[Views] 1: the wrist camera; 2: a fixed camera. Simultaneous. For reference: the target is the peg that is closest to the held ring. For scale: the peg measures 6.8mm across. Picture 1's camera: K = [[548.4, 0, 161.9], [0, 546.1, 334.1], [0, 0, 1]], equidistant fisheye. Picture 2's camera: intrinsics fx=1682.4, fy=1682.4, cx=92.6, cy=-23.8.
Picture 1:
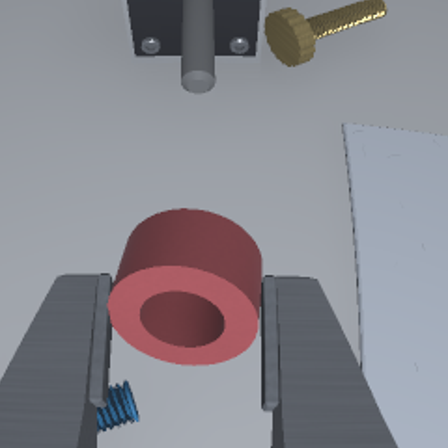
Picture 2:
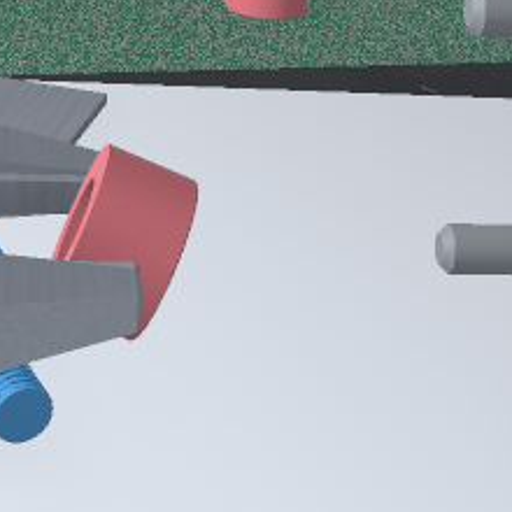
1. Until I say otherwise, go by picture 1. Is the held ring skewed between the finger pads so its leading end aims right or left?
right
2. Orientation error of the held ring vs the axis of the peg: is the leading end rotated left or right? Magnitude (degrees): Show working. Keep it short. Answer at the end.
Leading end at (193, 261)
10 mm back along its center line: (184, 305)
If it were straight, that would be at (192, 317)
The difference has a component of 7.4 px left
At about 6.28 px/mm, that's 7.4 / 6.28 = 1.2 mm
Its rear end leans asin(1.2 / 10) = 7° that way, so its leading end points right
Answer: 7° right
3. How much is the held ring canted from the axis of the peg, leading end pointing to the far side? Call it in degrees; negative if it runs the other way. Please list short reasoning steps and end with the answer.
If it were straight, the held ring would be seen about 65° from end-on
It's seen about 44° from end-on
Its rear end leans 65 - 44 = 21° to the near side, so its leading end points to the far side
Answer: 21
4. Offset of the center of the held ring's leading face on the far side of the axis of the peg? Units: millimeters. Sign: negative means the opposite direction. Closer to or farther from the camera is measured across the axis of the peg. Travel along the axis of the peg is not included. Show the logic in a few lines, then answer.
Picture 1: leading end at (193, 261), peg at (198, 86)
Picture 2: leading end at (163, 260), peg at (438, 248)
Let g be the gap along the axis, d the offset away from picture 1's camera, and s the offset to the right in picture 1
s ≈ -0.5 mm
In picture 1 it looks 29.2 mm out along the axis: 0.72 g + 0.69 d = 29.2
In picture 2 it looks 2.3 mm across the axis (down is positive): 0.88 d + 0.47 s = 2.3
Solving: g = 37.8 mm, d = 2.9 mm
Answer: 2.9
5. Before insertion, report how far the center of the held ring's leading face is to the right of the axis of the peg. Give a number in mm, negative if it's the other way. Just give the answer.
-0.5
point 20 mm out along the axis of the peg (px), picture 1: (197, 166)
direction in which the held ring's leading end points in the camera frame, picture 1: [0.17, -0.77, 0.61]
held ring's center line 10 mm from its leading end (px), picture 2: (96, 232)
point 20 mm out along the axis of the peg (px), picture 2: (294, 246)
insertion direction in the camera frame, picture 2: [1.00, 0.03, 0.06]
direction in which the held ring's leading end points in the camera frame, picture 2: [0.91, 0.40, 0.07]
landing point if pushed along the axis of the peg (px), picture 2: (435, 265)
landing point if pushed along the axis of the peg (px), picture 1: (195, 96)
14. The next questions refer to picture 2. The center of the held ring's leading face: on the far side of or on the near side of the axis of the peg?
far side
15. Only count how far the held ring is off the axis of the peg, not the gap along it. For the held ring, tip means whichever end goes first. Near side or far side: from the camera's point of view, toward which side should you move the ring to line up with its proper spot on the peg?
Near side
